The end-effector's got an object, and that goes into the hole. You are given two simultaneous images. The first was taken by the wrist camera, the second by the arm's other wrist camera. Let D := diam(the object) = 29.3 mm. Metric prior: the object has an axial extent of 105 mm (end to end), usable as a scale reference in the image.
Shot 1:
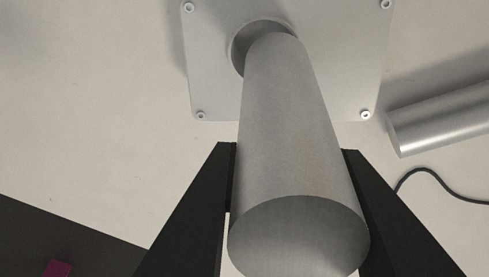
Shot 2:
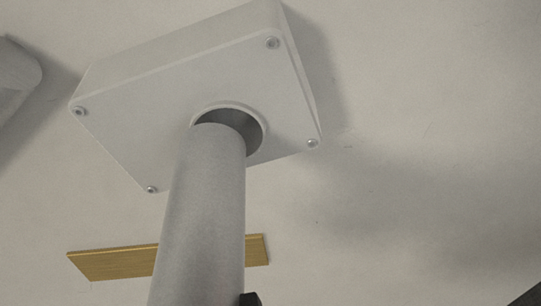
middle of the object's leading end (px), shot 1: (276, 64)
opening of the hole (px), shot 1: (263, 53)
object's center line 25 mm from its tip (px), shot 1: (279, 86)
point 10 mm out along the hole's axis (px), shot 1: (264, 61)
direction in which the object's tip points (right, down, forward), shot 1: [0.04, -0.54, 0.84]
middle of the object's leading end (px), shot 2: (212, 148)
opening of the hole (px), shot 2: (227, 136)
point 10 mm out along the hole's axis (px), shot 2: (226, 151)
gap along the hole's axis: 8.0 mm
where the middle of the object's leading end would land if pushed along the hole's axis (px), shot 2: (213, 136)
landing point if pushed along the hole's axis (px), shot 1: (276, 58)

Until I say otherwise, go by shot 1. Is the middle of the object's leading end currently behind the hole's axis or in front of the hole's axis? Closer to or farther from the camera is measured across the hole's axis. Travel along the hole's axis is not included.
behind

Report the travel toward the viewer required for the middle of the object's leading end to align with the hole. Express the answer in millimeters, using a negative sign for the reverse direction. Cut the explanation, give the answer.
2.6
